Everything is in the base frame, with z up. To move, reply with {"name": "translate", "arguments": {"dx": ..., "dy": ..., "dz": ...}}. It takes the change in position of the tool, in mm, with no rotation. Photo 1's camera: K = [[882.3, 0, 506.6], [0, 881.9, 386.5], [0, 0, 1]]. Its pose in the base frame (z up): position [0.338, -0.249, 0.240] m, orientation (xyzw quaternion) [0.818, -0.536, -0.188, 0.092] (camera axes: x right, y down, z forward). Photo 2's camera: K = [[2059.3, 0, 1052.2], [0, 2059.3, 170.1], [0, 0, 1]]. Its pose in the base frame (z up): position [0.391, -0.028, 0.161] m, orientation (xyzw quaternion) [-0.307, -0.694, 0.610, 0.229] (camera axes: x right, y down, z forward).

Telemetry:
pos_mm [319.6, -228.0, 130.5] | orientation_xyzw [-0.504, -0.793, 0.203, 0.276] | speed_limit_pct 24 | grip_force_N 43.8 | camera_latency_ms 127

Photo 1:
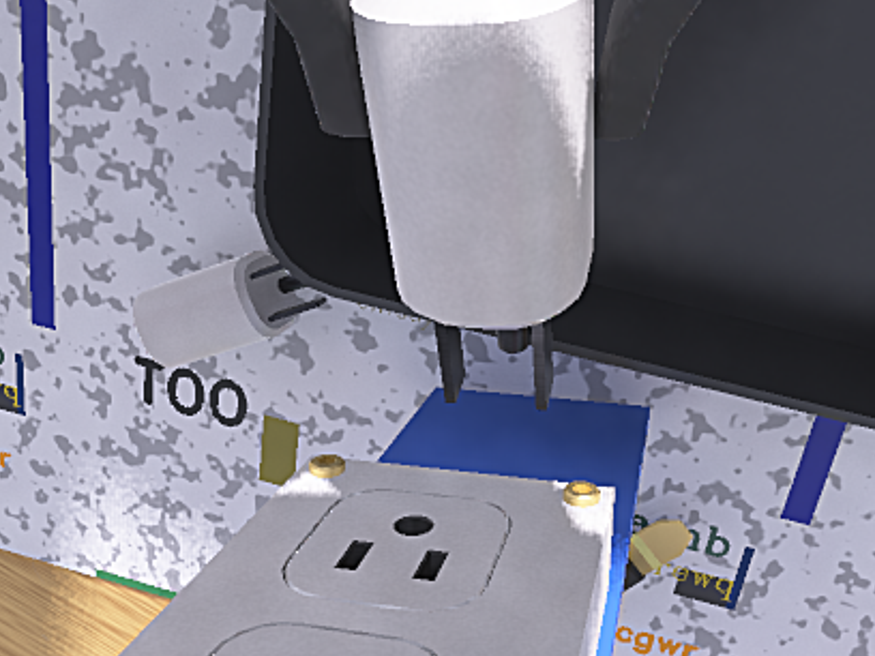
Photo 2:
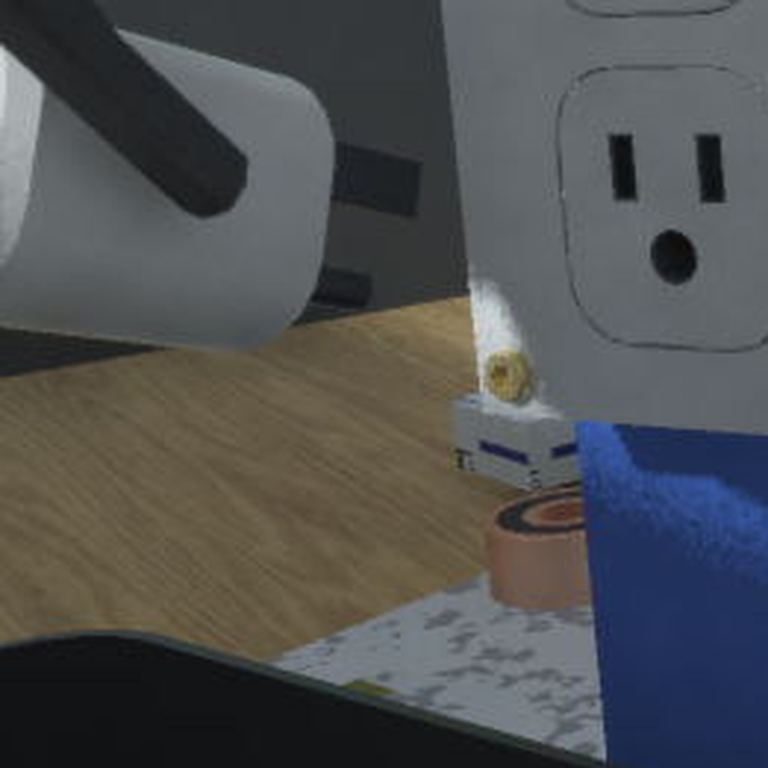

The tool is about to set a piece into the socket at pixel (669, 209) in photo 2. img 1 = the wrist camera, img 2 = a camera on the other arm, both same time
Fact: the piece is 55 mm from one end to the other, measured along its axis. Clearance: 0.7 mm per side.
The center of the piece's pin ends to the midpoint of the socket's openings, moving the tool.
{"name": "translate", "arguments": {"dx": -36.6, "dy": 5.0, "dz": -2.4}}
